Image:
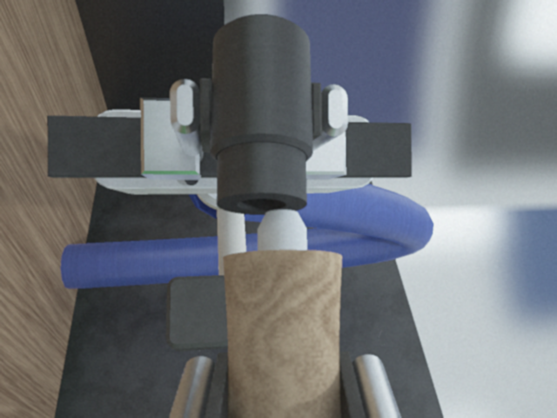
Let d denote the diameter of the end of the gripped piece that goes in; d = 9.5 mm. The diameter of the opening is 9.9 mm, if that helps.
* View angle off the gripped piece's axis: 77°
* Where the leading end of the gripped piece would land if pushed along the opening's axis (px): (281, 203)
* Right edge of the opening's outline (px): (286, 204)
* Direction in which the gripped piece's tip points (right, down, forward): [-0.01, -0.97, 0.23]
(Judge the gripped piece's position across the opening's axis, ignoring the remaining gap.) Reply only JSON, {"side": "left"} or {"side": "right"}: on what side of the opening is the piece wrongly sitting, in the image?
{"side": "right"}
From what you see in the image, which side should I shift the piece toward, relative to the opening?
The left
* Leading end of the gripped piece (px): (281, 213)
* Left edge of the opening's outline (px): (237, 205)
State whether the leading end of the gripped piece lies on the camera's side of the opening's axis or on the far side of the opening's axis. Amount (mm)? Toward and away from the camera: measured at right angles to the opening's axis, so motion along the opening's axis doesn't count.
1 mm to the camera's side
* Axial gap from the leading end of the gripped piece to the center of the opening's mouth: 2 mm
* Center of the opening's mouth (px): (261, 205)
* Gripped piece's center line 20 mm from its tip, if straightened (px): (283, 318)
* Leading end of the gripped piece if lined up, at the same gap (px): (262, 215)
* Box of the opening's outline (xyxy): [237, 198, 286, 210]
